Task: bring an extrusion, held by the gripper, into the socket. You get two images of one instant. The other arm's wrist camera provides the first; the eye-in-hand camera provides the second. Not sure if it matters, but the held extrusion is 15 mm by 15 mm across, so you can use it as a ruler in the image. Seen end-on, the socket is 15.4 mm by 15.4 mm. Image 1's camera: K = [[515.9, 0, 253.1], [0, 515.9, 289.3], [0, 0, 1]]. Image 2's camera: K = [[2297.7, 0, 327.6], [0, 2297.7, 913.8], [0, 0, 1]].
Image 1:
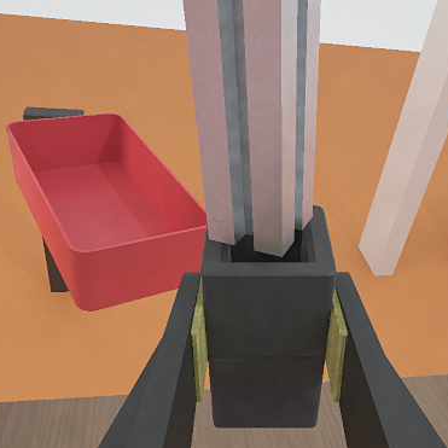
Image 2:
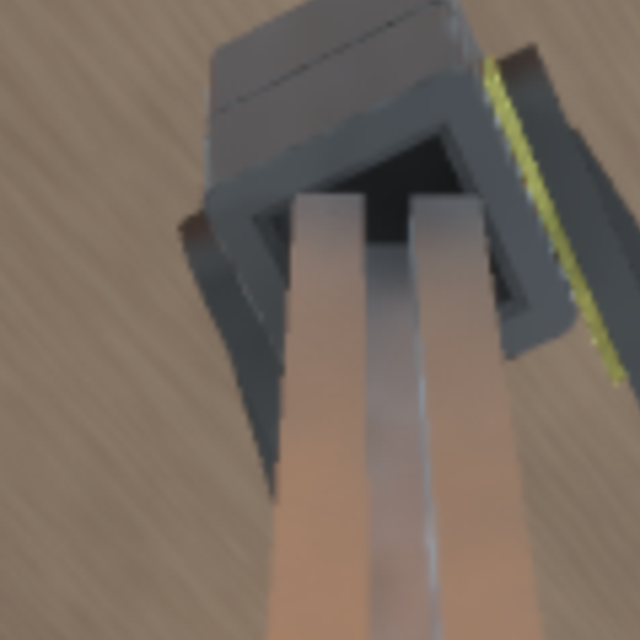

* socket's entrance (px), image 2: (393, 262)
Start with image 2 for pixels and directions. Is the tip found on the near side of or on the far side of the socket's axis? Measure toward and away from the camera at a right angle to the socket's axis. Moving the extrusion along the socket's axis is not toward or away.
far side
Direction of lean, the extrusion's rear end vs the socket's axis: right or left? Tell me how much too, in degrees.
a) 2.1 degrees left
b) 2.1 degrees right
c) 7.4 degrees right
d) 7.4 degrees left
a
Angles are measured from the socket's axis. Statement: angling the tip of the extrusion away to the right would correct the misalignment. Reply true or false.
false
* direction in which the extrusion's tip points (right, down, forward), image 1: [0.04, 0.78, 0.63]
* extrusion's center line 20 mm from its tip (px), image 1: (258, 126)
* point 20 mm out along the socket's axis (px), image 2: (406, 349)
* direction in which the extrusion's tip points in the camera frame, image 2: [0.01, -0.58, 0.82]
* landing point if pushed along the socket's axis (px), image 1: (261, 237)
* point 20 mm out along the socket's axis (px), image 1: (269, 138)
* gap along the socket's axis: 2.4 mm
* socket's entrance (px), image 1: (267, 236)
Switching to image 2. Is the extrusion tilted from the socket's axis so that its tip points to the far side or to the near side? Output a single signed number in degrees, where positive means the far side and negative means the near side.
-0.4
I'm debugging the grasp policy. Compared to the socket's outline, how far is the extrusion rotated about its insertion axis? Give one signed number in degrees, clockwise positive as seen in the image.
26.0°
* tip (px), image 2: (386, 284)
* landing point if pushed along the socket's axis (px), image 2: (384, 275)
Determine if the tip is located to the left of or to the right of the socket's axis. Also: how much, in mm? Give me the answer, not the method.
left, 0.9 mm
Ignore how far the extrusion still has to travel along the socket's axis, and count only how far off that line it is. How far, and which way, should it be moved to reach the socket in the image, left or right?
0.9 mm right
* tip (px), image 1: (261, 227)
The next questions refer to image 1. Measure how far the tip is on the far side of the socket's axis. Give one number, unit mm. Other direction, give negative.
-0.7
